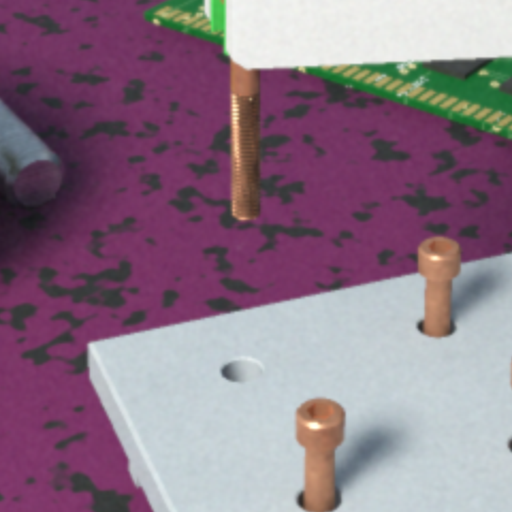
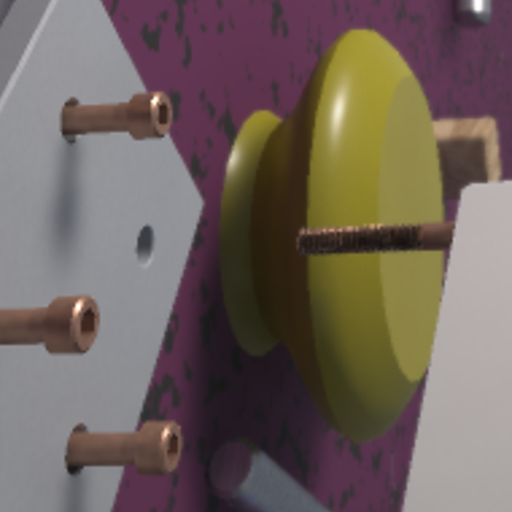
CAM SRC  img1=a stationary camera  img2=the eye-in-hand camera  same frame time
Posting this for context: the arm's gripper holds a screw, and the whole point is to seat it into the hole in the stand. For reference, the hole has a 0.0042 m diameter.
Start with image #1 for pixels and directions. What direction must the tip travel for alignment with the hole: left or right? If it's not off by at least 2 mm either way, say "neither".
neither
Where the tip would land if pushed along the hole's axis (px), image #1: (247, 369)
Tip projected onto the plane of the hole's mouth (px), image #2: (143, 249)
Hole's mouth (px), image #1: (242, 369)
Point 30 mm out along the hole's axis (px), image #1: (239, 115)

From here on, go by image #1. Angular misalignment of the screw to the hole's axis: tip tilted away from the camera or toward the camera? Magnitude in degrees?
0.0 degrees
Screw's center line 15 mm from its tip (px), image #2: (432, 236)
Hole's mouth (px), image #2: (145, 246)
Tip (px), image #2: (301, 242)
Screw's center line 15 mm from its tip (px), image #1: (245, 80)
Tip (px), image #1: (246, 213)
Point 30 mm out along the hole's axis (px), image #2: (399, 235)
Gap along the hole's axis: 1.89 cm
